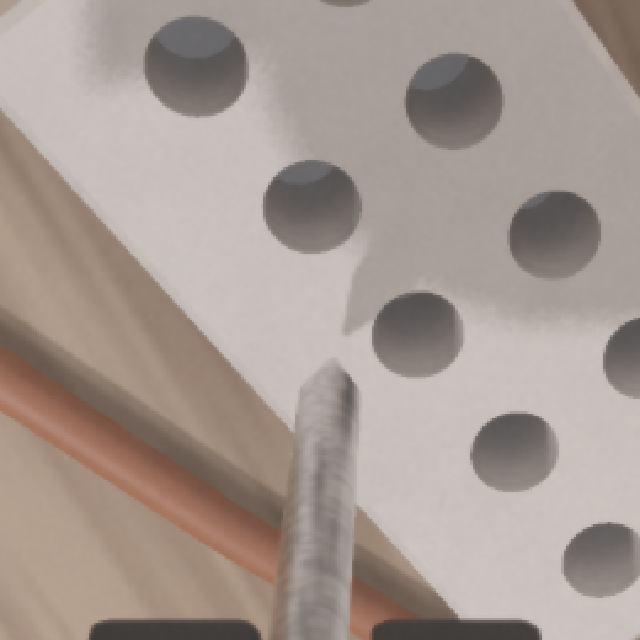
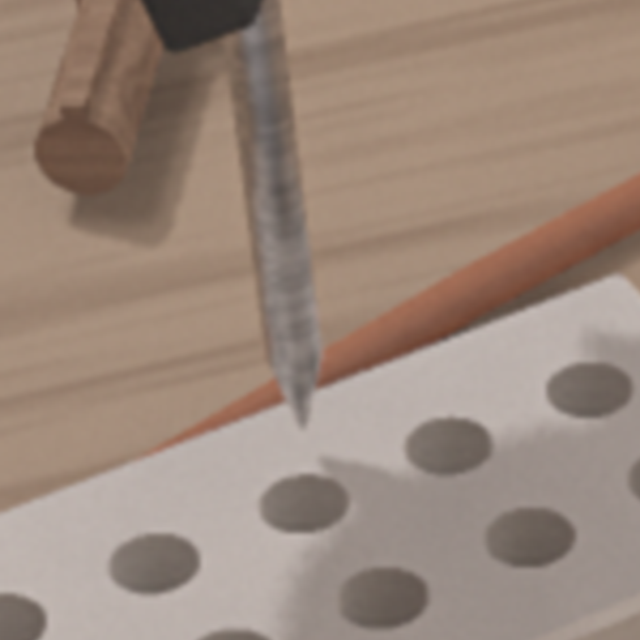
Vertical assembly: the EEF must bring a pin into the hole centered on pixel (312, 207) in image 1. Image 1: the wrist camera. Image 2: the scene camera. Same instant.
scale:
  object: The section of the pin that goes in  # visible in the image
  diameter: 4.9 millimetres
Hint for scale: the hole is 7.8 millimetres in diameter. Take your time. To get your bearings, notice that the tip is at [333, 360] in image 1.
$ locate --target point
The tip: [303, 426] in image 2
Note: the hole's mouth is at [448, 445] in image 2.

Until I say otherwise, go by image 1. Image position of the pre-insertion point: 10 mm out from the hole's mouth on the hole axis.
[321, 250]
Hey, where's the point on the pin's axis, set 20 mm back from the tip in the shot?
[322, 476]
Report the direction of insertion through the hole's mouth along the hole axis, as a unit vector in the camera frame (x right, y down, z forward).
[-0.21, -0.44, 0.87]
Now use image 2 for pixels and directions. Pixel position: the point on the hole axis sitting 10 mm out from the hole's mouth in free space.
[440, 354]
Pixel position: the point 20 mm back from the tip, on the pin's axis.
[277, 220]
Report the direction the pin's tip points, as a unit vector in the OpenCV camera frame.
[0.01, 0.74, 0.67]
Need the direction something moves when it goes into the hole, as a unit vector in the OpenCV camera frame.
[-0.01, 0.66, 0.75]
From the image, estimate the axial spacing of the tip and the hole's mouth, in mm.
2
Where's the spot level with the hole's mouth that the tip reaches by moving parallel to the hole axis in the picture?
[306, 448]
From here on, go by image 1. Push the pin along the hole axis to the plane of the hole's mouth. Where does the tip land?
[331, 349]
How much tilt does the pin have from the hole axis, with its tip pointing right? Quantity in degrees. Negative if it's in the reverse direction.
7
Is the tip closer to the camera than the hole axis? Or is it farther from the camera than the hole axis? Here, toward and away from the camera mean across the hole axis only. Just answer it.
Farther
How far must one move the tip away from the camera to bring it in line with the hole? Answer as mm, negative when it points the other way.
-12
